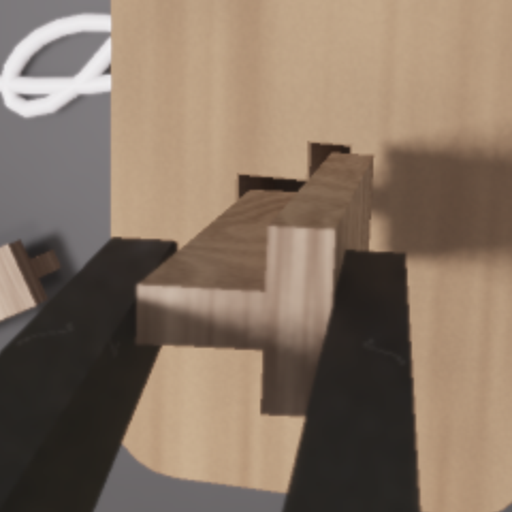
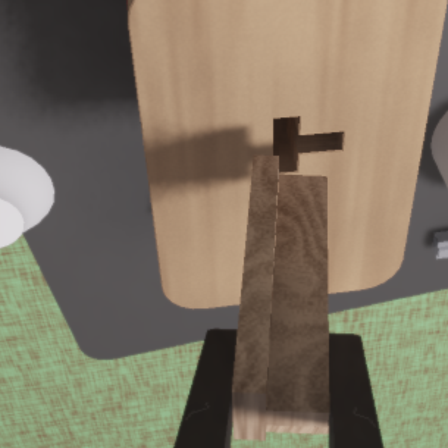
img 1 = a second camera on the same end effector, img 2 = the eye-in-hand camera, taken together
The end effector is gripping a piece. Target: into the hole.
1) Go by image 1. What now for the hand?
Tilt the piece's tail end 11° left and 3° down in the image, pivoting on its tip. Move the piece 6.4 mm left and 0.7 mm down in the image. Then slide it straight in.
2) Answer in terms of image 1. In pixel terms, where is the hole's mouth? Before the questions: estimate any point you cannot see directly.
[292, 198]
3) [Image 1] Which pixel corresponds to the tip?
[310, 211]
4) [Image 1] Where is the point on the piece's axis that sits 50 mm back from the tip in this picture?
[247, 300]
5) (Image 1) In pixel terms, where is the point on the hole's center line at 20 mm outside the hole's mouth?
[243, 228]
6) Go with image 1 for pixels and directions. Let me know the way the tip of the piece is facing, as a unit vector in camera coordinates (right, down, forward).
[-0.02, -0.11, 0.99]
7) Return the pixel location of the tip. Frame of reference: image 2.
[290, 182]
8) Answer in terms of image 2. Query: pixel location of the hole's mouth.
[308, 144]
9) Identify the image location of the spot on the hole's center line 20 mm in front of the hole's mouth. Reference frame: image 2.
[325, 201]
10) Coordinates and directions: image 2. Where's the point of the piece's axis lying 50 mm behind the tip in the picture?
[282, 381]
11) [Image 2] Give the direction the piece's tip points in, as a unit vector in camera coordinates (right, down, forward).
[0.02, -0.68, 0.73]
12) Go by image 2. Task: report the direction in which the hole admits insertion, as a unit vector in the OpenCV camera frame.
[-0.17, -0.63, 0.76]
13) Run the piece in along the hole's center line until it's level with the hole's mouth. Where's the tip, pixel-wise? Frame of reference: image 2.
[282, 150]
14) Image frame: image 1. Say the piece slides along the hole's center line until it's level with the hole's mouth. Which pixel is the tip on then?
[334, 195]
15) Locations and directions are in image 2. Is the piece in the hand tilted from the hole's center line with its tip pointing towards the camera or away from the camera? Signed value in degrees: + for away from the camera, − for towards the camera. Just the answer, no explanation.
-1
